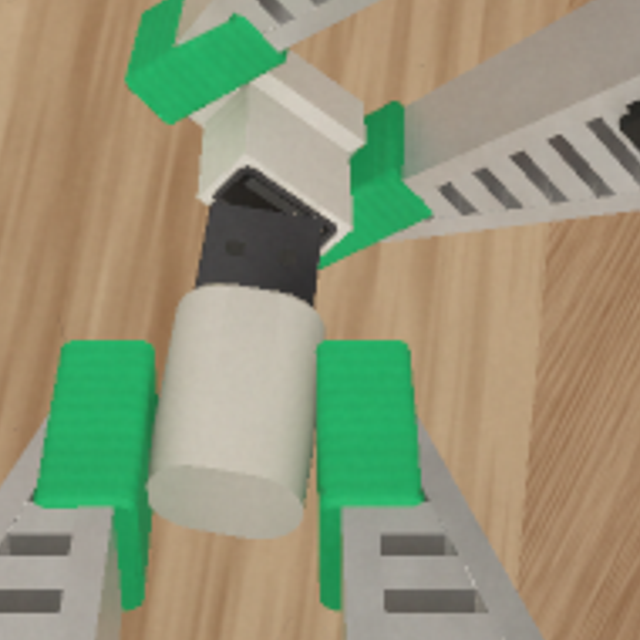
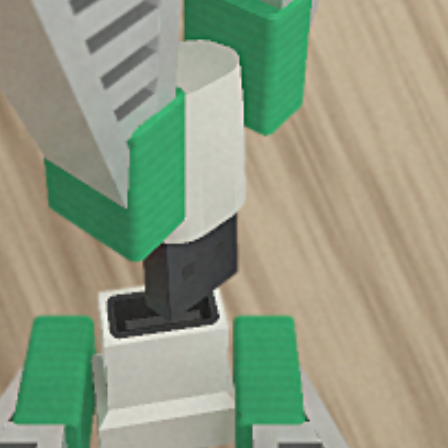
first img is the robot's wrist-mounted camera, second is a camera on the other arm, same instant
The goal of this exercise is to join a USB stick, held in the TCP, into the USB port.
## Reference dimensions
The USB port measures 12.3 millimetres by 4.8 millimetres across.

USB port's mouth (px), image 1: (275, 213)
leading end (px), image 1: (265, 222)
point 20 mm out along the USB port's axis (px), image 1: (273, 353)
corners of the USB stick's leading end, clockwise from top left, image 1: (210, 199), (324, 217), (318, 246), (207, 228)
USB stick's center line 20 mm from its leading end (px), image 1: (240, 391)
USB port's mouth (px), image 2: (162, 309)
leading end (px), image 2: (193, 289)
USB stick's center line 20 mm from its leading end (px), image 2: (186, 151)
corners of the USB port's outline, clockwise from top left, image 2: (112, 301), (205, 287), (212, 318), (116, 333)
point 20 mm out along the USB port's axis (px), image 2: (160, 198)
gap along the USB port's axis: 6.3 mm
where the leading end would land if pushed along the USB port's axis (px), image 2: (192, 322)
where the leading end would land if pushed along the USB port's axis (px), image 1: (266, 183)
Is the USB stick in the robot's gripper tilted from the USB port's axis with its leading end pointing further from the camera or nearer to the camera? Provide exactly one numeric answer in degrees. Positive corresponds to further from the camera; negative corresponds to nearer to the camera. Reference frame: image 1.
-8.3
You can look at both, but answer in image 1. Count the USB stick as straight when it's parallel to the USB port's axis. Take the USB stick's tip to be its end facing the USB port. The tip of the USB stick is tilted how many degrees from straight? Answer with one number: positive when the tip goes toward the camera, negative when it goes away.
+8.3°
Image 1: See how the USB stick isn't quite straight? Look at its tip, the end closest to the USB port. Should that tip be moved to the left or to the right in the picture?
Left
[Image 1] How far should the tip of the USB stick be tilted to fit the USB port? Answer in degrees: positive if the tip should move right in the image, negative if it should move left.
-5.7°
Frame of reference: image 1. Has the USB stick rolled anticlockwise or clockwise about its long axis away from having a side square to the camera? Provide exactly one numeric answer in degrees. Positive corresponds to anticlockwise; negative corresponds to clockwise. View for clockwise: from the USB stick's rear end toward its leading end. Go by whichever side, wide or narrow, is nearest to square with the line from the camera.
-0.2
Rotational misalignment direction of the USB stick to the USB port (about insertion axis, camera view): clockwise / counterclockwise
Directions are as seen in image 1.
counterclockwise
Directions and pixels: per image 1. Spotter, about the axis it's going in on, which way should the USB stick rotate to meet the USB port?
Clockwise
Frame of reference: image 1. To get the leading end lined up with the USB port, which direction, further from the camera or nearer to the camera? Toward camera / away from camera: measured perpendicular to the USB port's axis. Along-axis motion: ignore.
further
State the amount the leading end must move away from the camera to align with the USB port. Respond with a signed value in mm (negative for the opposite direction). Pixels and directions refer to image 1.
4.2
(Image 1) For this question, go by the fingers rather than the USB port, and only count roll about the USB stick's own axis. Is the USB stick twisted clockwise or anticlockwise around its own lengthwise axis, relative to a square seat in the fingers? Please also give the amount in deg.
7.1° clockwise
